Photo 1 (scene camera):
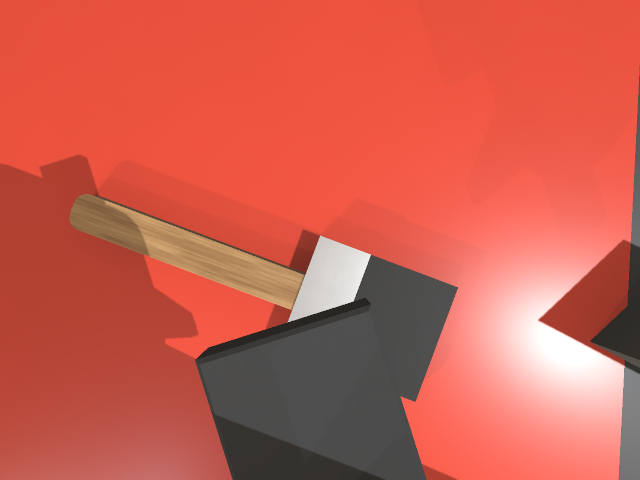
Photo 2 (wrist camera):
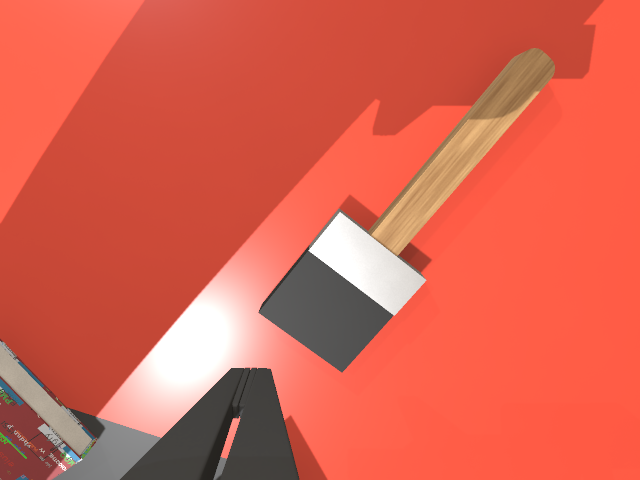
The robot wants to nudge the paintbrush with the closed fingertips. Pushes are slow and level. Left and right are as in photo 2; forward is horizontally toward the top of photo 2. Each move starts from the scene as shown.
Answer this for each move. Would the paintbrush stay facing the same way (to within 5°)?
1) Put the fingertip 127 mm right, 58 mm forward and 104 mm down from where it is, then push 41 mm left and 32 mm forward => No
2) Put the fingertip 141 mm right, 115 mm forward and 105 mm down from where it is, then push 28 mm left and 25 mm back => Yes
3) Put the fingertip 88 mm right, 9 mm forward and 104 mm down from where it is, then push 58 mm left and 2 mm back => Yes
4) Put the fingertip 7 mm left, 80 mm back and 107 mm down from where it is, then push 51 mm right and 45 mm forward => No
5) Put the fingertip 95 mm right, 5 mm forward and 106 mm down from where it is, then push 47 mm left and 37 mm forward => No
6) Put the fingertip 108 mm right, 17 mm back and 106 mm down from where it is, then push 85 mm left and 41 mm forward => No
